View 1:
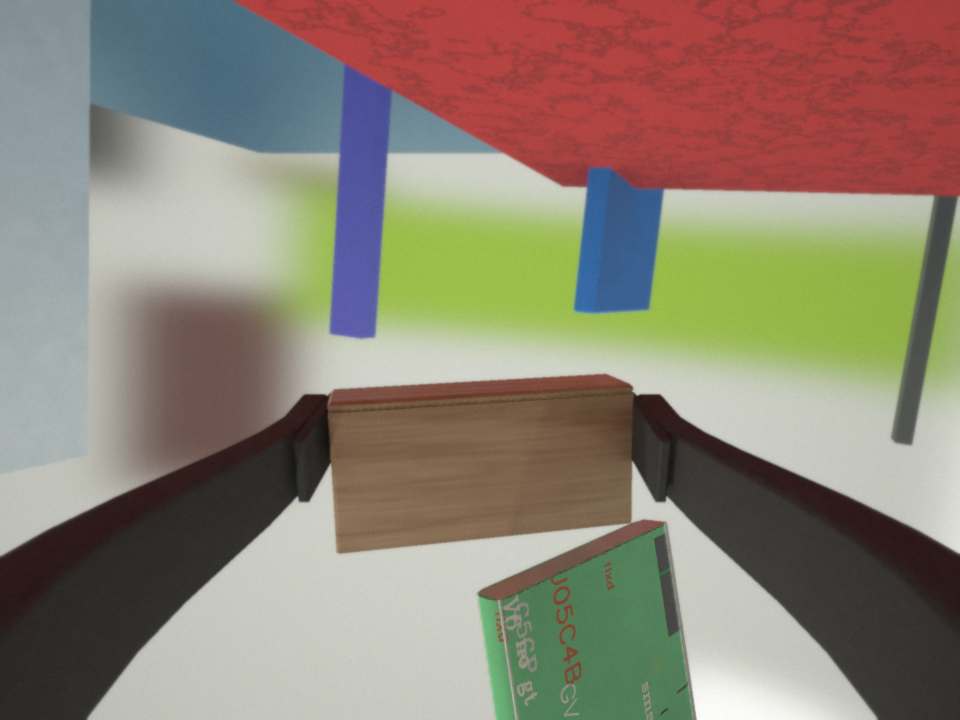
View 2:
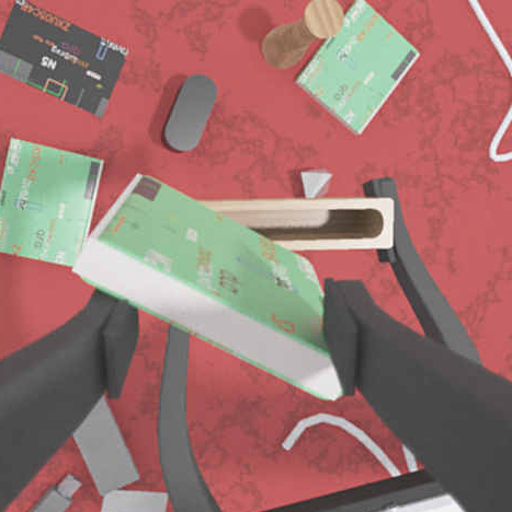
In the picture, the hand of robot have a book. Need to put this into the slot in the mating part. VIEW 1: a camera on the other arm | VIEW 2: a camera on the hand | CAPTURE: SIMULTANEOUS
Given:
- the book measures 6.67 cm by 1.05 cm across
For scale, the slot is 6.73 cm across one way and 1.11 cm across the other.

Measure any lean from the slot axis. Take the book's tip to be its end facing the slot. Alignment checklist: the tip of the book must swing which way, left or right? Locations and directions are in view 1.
right
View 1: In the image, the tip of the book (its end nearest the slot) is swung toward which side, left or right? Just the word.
left
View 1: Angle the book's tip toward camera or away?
toward
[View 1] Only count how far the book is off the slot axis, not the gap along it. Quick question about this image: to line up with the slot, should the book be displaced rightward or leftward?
It should be displaced leftward.
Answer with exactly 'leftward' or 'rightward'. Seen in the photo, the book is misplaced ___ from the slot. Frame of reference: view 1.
rightward
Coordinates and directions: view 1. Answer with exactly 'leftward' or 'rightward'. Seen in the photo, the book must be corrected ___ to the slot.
leftward
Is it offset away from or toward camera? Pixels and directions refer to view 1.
Away
